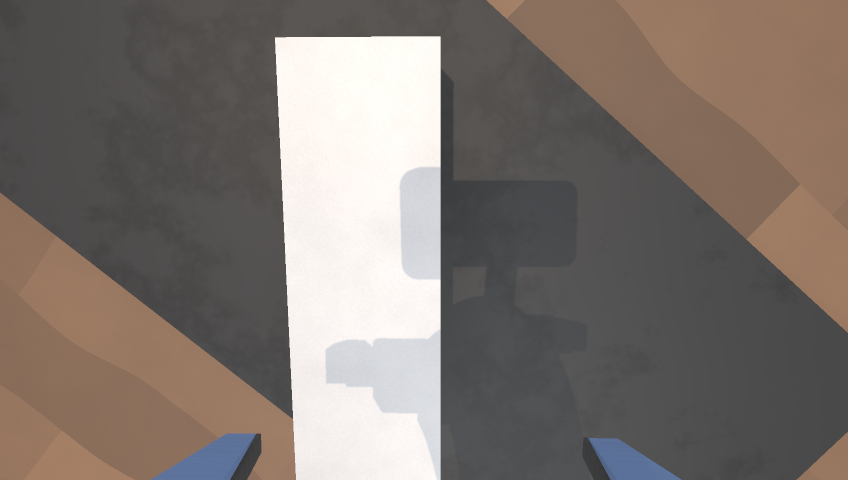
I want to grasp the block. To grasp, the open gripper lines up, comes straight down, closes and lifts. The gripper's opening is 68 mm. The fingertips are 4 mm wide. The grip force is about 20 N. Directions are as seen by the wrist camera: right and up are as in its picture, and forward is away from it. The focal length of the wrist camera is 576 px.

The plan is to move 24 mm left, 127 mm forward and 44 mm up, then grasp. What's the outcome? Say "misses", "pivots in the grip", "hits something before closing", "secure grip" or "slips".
secure grip
